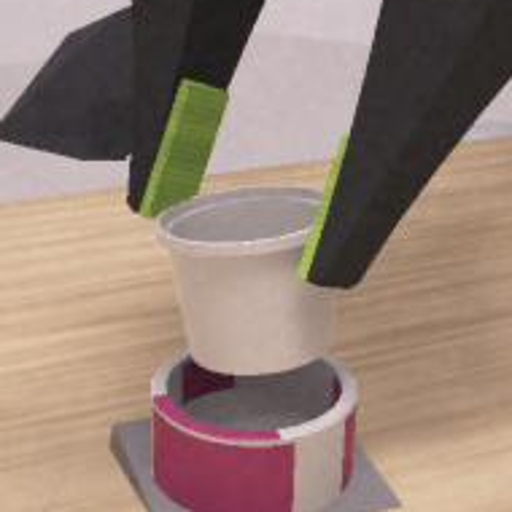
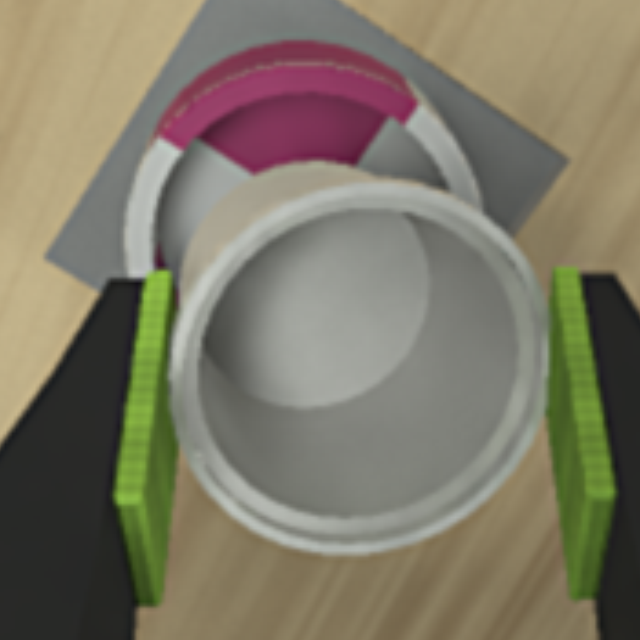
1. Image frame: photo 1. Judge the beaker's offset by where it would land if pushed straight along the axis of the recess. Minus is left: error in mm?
1.4 mm
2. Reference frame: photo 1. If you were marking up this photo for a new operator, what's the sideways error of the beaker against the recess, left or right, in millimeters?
Right, 1.4 mm
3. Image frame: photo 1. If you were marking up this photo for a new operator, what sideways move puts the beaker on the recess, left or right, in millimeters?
Left, 1.4 mm
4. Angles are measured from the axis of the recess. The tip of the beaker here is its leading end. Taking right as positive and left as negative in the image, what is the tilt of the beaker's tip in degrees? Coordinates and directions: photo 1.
7°
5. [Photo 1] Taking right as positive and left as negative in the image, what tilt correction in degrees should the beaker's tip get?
-7°
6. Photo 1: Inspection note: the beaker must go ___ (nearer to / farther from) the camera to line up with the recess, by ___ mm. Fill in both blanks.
Nearer to, 2.0 mm
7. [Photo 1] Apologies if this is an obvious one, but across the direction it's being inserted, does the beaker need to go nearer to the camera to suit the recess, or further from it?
nearer
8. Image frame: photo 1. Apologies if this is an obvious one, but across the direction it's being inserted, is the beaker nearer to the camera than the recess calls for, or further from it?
further
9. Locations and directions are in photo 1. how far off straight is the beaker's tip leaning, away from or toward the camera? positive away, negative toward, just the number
-5°
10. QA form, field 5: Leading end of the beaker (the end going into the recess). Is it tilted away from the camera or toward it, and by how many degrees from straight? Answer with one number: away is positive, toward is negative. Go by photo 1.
-5°
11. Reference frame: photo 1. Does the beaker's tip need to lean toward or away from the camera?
It needs to lean away from the camera.
